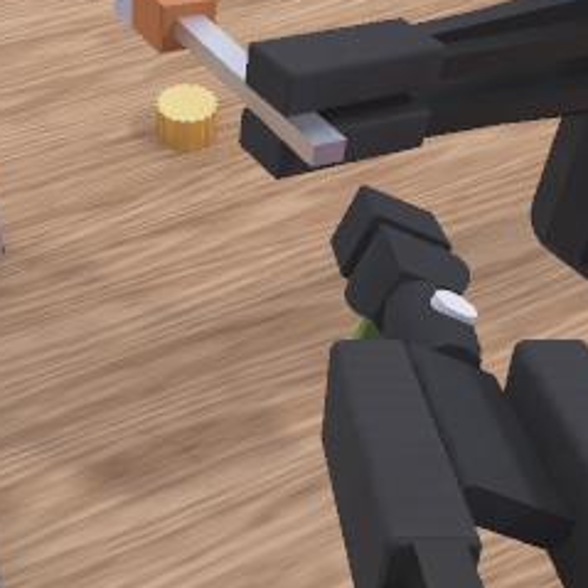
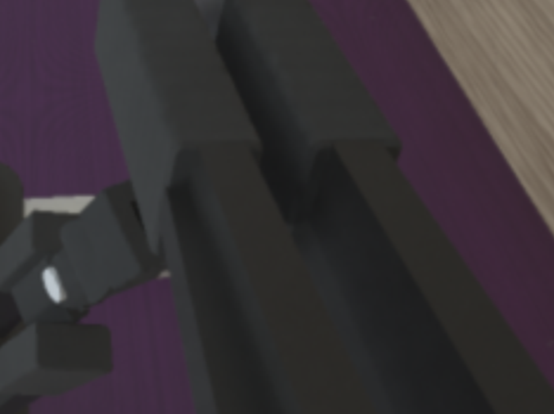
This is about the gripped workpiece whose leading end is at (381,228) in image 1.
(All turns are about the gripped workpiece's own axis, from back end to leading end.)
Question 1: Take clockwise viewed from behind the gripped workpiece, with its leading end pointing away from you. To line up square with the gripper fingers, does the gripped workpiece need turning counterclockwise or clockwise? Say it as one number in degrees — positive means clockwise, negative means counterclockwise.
-23

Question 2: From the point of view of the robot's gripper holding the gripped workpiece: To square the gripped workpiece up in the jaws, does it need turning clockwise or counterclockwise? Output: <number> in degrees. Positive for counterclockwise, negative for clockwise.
23

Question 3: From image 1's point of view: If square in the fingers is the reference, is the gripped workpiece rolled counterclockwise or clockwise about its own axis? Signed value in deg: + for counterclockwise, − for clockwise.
-23
